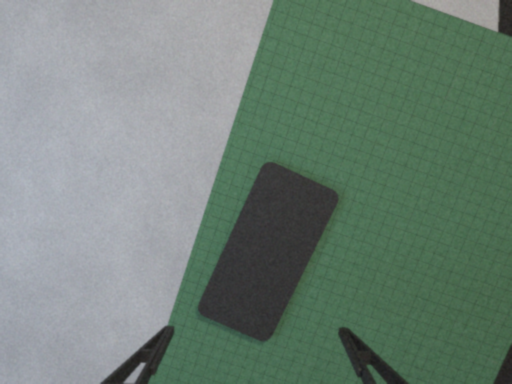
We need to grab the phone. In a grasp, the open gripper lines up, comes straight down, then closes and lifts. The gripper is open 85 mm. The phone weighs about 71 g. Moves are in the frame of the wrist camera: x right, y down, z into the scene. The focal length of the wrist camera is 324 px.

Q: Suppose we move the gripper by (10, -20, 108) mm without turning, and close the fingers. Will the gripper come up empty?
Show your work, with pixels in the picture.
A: Open fingertips: (218, 252) and (317, 253)
Their height above the table: 6 mm
Way in: clear.
The fingers overlap it by 3 mm from their tips.
Width at the pads: 77 mm
Once gripped, the pads press on it about 25° from head-on.
Weight: about 71 g
Center of mass: (266, 252), 1 mm horizontally from the middle of where it's gripped
The pads can hold that.
Answer: No
